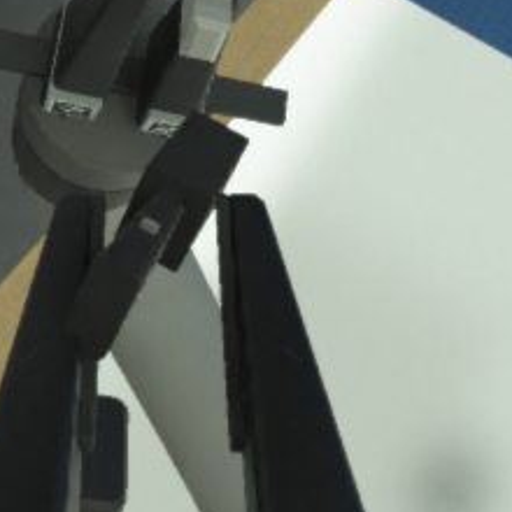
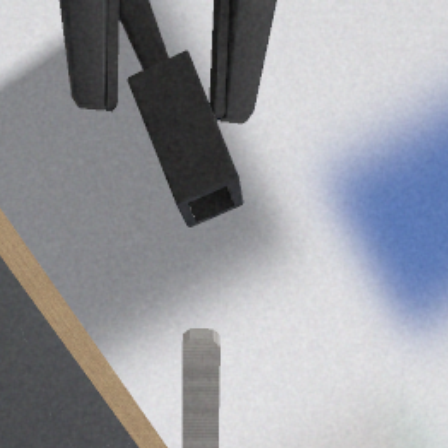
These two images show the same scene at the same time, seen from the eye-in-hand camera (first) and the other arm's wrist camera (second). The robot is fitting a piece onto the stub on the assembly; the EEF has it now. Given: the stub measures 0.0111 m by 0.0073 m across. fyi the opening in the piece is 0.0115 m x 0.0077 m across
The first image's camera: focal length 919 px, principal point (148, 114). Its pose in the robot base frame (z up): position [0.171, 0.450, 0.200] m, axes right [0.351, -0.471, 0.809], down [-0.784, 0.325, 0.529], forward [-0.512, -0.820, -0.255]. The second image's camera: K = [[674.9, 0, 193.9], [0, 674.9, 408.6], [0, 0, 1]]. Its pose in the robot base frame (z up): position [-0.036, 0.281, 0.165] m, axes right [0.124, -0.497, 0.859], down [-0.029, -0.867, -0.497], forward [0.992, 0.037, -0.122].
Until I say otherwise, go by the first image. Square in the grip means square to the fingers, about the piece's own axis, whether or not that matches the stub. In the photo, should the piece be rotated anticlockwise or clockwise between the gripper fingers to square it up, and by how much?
It should be rotated 23° anticlockwise between the fingers.
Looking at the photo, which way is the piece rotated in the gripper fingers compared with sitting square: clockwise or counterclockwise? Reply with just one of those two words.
clockwise
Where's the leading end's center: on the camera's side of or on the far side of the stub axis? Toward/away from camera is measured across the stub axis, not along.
Far side
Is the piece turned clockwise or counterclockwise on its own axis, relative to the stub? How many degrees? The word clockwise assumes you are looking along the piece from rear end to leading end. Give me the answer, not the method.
Clockwise, 3 degrees
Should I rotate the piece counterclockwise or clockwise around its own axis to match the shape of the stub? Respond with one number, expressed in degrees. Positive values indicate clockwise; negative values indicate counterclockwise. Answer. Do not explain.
-3
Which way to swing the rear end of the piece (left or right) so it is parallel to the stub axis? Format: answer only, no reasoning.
Right
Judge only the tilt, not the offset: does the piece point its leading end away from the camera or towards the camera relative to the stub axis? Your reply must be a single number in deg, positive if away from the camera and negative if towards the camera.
28
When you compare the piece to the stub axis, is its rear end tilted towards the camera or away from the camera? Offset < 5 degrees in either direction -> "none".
Towards
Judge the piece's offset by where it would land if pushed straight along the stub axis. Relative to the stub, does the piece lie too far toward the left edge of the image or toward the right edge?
It lies too far toward the right edge.
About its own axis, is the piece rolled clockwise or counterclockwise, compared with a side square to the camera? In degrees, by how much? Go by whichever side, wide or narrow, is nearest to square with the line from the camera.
Counterclockwise, 7 degrees
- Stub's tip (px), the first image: (204, 44)
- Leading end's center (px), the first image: (205, 157)
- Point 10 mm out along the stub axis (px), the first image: (202, 84)
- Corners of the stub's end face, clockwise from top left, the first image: (198, 27), (221, 32), (209, 61), (187, 56)
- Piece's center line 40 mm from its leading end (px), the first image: (123, 275)
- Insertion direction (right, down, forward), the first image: [0.07, -0.78, 0.62]
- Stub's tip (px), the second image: (201, 333)
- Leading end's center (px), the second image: (212, 204)
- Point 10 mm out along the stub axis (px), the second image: (201, 282)
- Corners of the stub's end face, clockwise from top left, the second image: (190, 328), (212, 328), (213, 339), (189, 339)
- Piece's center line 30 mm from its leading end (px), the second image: (151, 53)
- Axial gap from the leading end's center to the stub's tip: 24.3 mm
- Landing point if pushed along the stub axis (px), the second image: (210, 336)
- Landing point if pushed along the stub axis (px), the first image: (209, 54)
